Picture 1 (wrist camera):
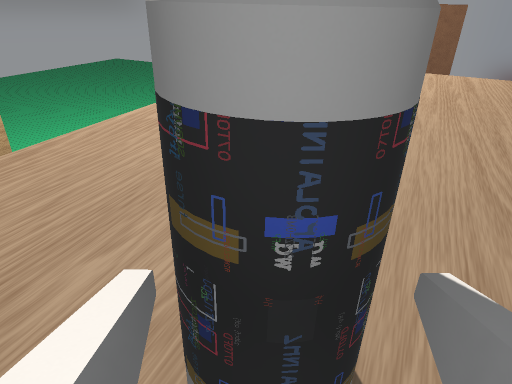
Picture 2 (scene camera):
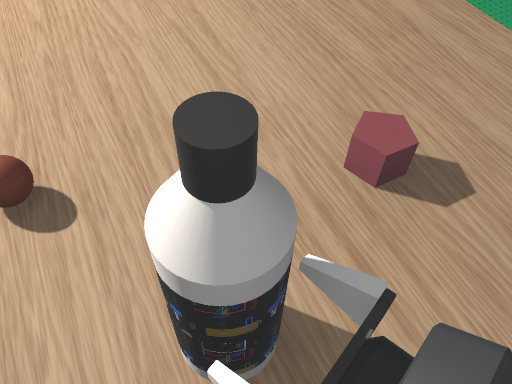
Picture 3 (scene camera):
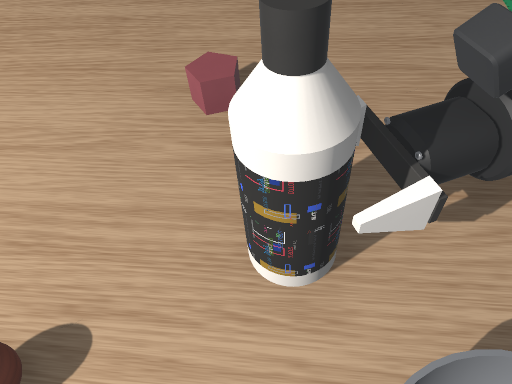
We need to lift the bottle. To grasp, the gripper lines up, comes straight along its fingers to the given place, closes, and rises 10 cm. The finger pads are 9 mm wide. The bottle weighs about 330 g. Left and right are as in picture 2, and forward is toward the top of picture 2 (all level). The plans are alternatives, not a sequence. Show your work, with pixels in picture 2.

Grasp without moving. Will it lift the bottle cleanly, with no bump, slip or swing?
Open fingertips: (216, 362) and (299, 265)
Their height above the table: 63 mm
Way in: clear.
The fingers overlap it by 9 mm from their tips.
They meet a corner or a slope.
That's too steep for friction to hold.
Answer: No

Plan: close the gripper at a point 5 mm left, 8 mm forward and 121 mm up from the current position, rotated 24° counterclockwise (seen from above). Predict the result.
Open fingertips: (225, 207) and (282, 62)
Their height above the table: 184 mm
Way in: clear.
Between the pads: nothing. They close 1 mm short of it.
Answer: The fingers miss it, and close on air.
